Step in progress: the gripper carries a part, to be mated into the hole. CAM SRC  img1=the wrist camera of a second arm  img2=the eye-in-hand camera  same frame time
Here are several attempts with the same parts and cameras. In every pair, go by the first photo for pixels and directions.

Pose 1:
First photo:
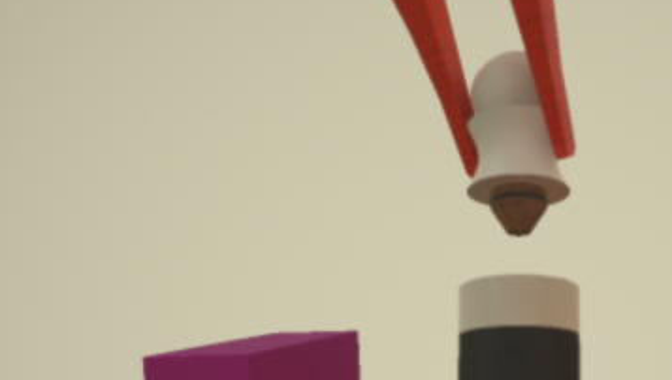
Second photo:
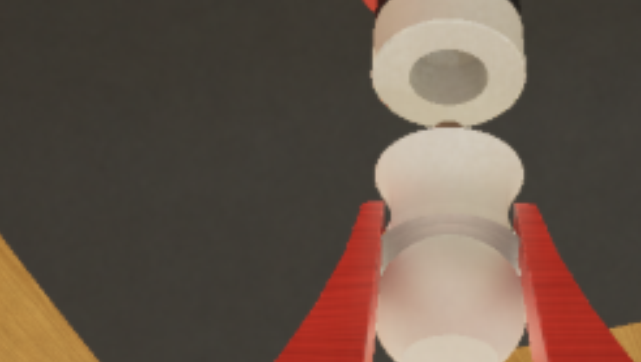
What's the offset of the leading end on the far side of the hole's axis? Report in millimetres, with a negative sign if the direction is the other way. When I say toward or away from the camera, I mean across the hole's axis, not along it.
0.0
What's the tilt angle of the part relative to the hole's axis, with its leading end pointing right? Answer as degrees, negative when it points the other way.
0
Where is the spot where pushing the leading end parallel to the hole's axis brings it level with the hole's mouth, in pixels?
[518, 287]
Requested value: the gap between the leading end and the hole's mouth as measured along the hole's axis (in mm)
11.9 mm

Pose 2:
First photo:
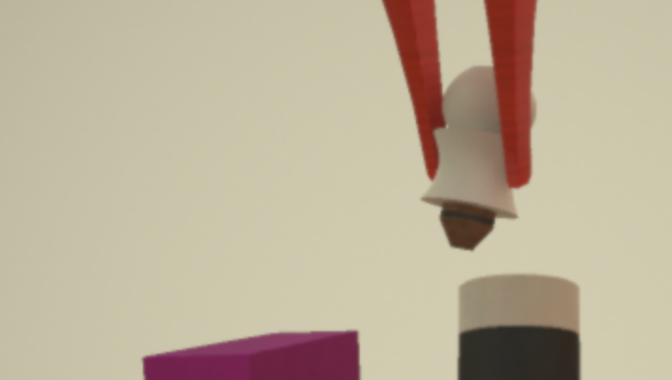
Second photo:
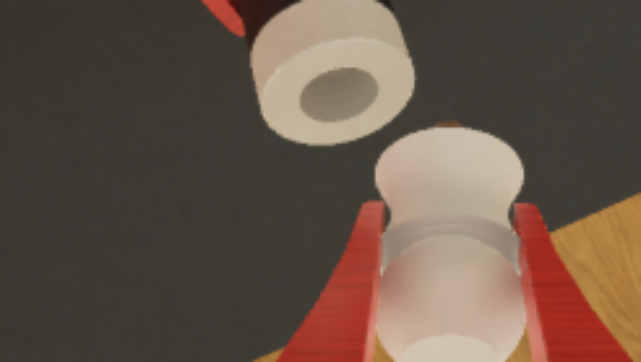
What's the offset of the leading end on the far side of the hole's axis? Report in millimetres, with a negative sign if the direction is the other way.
8.8
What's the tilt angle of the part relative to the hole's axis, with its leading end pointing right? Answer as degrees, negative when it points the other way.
-11
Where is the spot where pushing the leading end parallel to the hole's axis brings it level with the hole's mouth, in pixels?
[461, 296]
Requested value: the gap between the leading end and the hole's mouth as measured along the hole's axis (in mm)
11.0 mm
